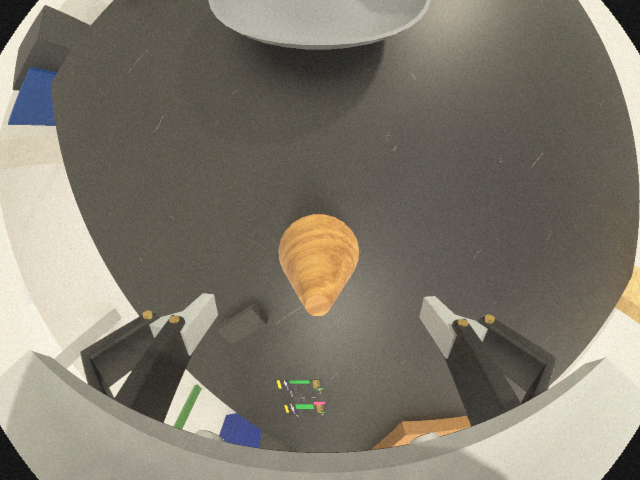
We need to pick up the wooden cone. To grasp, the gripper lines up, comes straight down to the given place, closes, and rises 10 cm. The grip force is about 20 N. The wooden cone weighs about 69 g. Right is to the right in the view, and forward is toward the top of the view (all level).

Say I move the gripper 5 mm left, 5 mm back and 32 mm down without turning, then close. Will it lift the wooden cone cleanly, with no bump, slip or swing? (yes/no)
yes

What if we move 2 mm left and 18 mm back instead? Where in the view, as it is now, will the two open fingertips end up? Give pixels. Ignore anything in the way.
(219, 332) and (412, 335)

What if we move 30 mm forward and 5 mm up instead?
(200, 250) and (437, 253)
